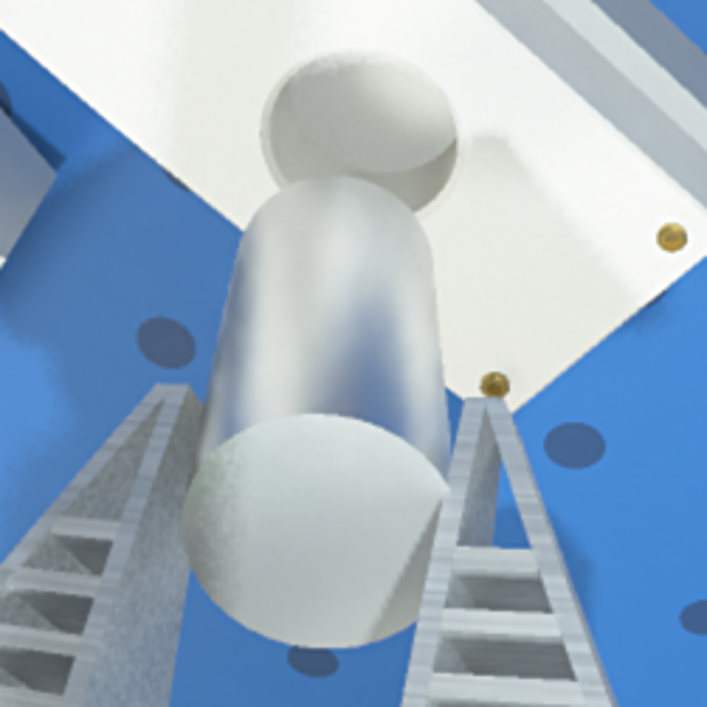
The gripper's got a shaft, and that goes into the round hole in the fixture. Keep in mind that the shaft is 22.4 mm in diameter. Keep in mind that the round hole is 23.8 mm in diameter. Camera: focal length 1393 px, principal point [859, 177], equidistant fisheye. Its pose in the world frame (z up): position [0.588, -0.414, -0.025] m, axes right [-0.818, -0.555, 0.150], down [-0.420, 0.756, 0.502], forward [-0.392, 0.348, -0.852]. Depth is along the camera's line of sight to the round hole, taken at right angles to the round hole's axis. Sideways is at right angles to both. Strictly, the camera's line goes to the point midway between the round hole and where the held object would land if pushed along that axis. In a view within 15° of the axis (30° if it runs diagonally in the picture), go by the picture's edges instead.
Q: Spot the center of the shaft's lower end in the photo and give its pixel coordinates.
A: [335, 270]

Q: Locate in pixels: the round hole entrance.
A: [361, 143]

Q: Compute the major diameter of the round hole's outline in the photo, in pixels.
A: 193 px

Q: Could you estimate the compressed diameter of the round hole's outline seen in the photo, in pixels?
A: 169 px

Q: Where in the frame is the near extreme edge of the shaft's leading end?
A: [361, 179]

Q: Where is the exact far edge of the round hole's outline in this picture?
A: [337, 222]

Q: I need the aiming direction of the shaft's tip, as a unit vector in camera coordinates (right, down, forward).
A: [-0.31, -0.34, 0.89]

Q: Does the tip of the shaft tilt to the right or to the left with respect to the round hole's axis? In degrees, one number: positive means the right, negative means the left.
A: -5

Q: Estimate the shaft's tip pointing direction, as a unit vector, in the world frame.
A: [0.05, 0.22, -0.97]

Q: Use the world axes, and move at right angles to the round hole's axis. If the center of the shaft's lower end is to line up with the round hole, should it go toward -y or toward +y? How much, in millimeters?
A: -y, 4.8 mm

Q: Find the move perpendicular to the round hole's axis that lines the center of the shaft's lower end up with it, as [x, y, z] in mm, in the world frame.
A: [2.2, -4.8, 0.0]

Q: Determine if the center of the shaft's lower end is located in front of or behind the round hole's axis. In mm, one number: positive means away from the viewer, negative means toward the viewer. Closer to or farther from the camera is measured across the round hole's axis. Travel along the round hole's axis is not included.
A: 5.0

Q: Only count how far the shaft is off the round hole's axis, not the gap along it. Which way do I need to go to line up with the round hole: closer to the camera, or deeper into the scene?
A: Closer to the camera.

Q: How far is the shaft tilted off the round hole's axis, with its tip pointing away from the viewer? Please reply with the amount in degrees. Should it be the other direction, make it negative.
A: 12

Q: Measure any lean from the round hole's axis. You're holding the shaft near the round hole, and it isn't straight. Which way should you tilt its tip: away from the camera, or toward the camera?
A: toward

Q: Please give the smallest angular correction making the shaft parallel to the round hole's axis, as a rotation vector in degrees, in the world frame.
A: [-13, 3, 0]
